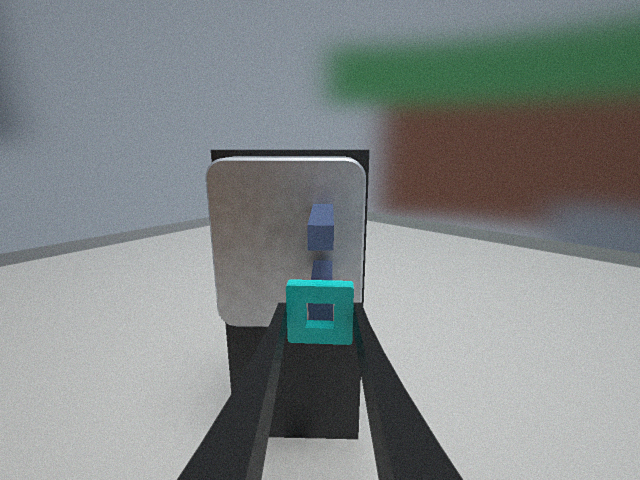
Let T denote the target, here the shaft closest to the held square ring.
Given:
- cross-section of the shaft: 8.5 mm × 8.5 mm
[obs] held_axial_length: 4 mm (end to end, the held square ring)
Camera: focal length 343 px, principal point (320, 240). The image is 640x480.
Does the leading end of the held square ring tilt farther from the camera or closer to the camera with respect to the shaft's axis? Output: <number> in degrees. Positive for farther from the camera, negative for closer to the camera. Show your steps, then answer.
Leading end at (320, 308)
10 mm back along its center line: (318, 326)
If it were straight, that would be at (319, 324)
The difference has a component of 2.2 px farther from the camera
At about 2.98 px/mm, that's 2.2 / 2.98 = 0.7 mm
Its tail end leans asin(0.7 / 10) = 4° that way, so its leading end points closer to the camera
Final answer: -4

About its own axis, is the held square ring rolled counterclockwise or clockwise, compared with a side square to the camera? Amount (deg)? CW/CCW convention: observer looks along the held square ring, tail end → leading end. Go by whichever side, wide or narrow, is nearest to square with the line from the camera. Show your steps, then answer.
Across its leading end, its midline runs from (288, 307) to (352, 309)
Square to the camera, that would run from (288, 304) to (352, 312)
So it's rolled about 6° counterclockwise
Final answer: counterclockwise, 6°

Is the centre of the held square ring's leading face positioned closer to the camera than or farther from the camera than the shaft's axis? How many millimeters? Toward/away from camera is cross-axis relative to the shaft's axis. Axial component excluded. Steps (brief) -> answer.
Leading end at (320, 308), shaft at (320, 310)
Gap along the axis ≈ 4.7 mm
Pushed straight on, it lands at (320, 302)
Its miss has a component of 8.1 px closer to the camera
Scale that way ≈ 2.66 px/mm
Offset = 8.1 / 2.66 = 3.0 mm
Final answer: closer, 3.0 mm
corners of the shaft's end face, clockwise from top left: (308, 298), (333, 299), (332, 321), (308, 321)
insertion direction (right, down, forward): [0.03, -0.27, 0.96]
